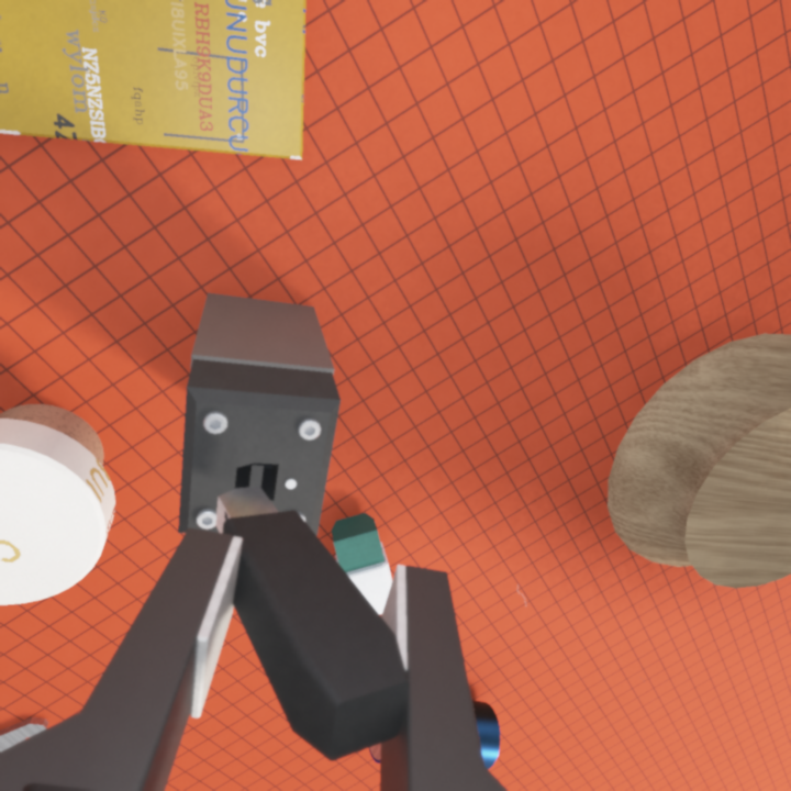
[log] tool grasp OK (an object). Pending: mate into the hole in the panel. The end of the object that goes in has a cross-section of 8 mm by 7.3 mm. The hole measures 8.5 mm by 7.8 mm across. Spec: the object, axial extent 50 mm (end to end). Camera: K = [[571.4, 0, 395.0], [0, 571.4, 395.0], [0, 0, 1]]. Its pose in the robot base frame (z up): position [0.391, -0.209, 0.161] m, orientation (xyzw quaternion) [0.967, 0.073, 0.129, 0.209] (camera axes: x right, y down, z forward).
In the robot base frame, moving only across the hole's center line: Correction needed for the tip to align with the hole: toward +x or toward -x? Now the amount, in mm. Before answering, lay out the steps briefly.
Move to the right ≈ 3.3 mm, along [1.00, 0.08, 0.00]
Move further from the camera ≈ 0.3 mm, along [0.08, -1.00, 0.00]
x: 3.3 × 1.0 + 0.3 × 0.08 = 3.3 mm
Answer: 3.3 mm +x

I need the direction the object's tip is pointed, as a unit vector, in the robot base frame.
[-0.29, -0.14, -0.95]

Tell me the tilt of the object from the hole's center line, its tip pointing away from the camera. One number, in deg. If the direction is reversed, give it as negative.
7

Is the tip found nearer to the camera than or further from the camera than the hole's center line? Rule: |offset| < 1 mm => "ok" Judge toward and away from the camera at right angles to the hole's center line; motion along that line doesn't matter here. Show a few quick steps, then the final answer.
Tip at (237, 507), hole at (256, 481)
Gap along the axis ≈ 8.7 mm
Pushed straight in, it lands at (238, 481)
Its miss has a component of 1.2 px nearer to the camera
Scale that way ≈ 4.37 px/mm
Offset = 1.2 / 4.37 = 0.3 mm
Answer: ok

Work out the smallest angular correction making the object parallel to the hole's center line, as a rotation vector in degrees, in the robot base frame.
[8, -17, 0]

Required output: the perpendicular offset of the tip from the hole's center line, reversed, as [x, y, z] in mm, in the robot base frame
[3.3, 0.0, 0.0]

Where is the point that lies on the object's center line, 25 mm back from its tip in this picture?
(287, 587)

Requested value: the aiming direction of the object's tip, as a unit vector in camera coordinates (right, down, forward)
[-0.51, -0.30, 0.81]

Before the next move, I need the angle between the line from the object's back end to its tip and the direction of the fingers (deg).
32

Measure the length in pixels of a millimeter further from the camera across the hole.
4.4

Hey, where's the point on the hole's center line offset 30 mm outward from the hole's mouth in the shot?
(257, 594)

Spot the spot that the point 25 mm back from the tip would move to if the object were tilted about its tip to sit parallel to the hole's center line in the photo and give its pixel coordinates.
(232, 613)

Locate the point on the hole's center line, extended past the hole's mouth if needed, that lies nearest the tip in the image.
(256, 508)

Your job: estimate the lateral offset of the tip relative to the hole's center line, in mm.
3.3
